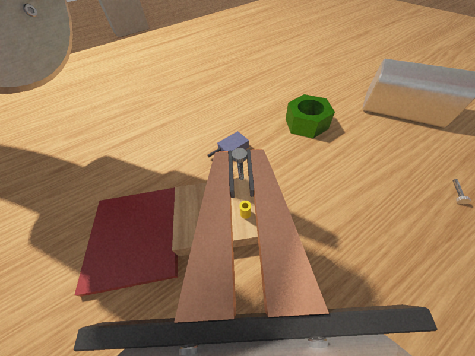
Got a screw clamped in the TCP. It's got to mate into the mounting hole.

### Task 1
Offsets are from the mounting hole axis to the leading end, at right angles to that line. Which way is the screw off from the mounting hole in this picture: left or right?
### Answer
left

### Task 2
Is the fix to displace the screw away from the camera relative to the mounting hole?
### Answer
No

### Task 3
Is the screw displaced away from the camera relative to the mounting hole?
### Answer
Yes

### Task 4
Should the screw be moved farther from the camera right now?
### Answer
No
